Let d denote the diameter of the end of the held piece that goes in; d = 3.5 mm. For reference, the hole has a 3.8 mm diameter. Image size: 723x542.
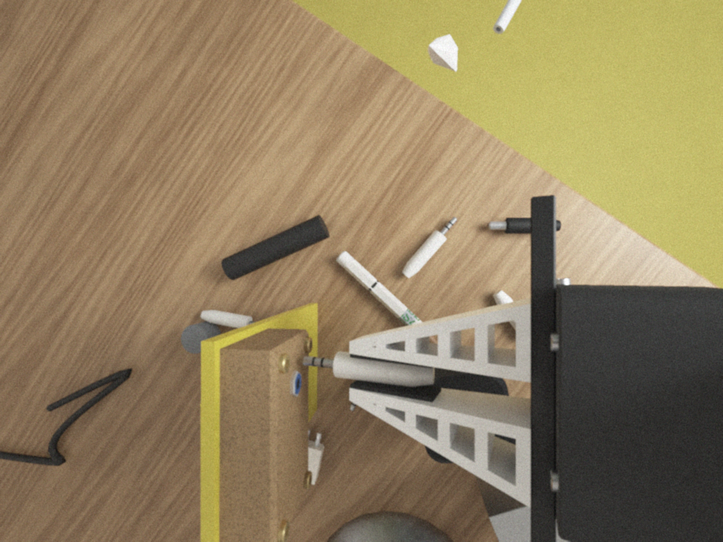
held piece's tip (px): (303, 360)
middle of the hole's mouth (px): (298, 383)
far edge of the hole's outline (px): (299, 383)
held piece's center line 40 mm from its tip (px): (408, 372)
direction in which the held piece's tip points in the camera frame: [-0.95, -0.02, 0.32]
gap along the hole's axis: 1.3 mm
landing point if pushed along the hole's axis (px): (300, 360)
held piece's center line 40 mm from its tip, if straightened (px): (410, 364)

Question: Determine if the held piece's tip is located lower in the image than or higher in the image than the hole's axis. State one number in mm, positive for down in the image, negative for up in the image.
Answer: -8.5

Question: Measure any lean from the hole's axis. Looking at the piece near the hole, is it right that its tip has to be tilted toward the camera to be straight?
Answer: Yes

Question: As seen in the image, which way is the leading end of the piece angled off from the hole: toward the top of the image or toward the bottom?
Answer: top

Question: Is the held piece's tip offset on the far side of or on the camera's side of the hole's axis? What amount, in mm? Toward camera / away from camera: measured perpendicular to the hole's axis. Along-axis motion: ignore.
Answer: far side, 0.5 mm

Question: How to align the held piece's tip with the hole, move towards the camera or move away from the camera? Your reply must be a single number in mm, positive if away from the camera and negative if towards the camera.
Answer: -0.5
